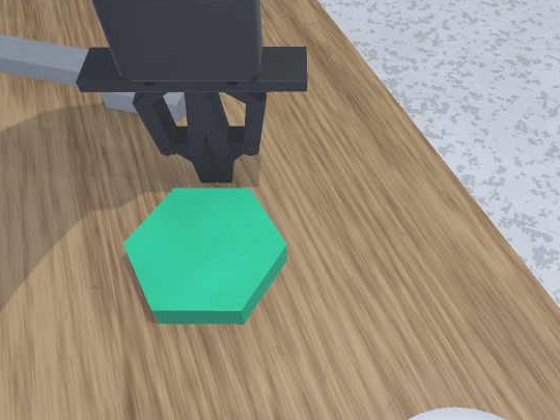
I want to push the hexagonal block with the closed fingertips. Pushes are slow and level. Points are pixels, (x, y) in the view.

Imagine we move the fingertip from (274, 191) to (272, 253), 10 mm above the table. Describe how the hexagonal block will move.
It slides, and turns clockwise by about 20° (seen from above).
